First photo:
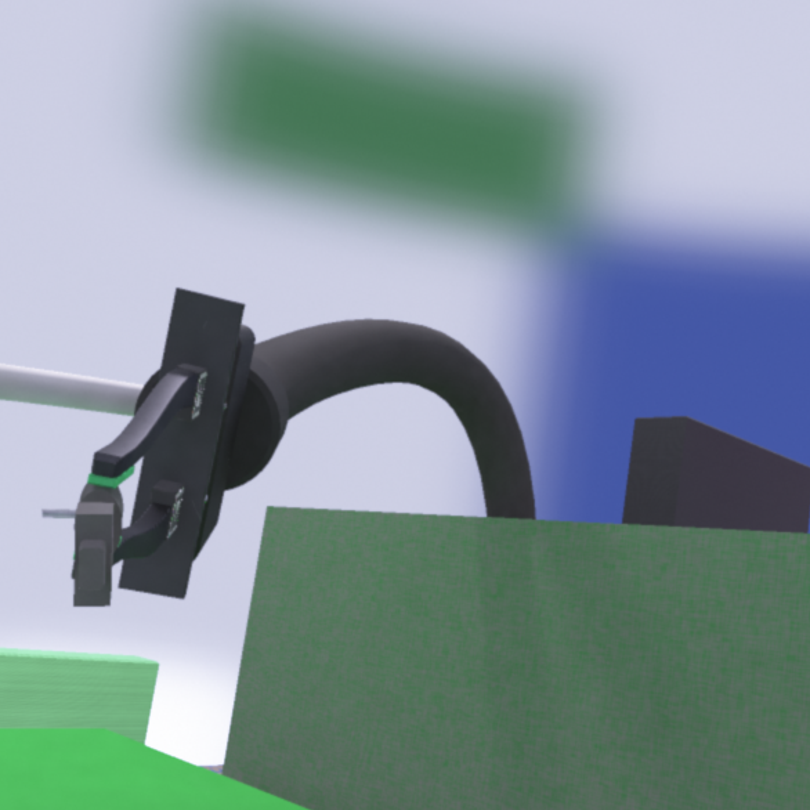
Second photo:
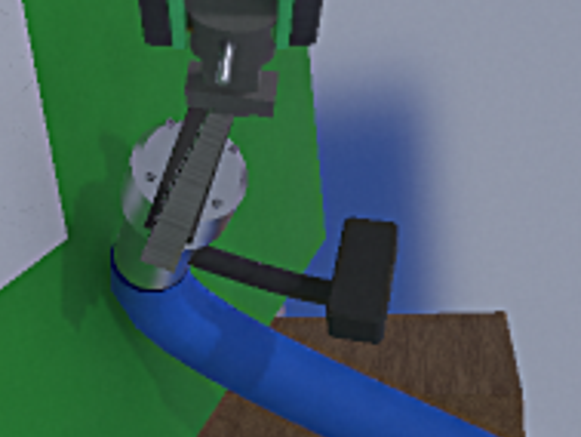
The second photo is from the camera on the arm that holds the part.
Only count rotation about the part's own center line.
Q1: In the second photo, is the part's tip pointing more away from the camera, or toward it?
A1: Away
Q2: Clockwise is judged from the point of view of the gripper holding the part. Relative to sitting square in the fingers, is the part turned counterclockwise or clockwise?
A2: Clockwise
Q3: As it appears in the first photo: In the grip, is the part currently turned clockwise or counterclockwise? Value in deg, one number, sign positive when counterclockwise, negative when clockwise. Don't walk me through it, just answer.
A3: 8.4
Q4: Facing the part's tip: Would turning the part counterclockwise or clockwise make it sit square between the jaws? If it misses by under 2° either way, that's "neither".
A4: Clockwise
